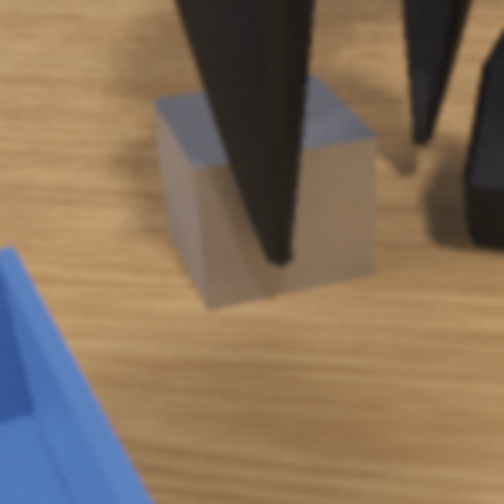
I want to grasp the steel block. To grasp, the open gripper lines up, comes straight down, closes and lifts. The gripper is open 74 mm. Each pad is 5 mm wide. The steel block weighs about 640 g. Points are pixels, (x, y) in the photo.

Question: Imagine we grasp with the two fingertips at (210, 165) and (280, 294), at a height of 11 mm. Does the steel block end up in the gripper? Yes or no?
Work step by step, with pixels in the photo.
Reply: Way in: clear.
The fingers overlap it by 30 mm from their tips.
Width at the pads: 44 mm
Once gripped, the pads press on it head-on.
Weight: about 640 g
Center of mass: (263, 187), 7 mm horizontally from the middle of where it's gripped
The pads can hold that.
Answer: Yes
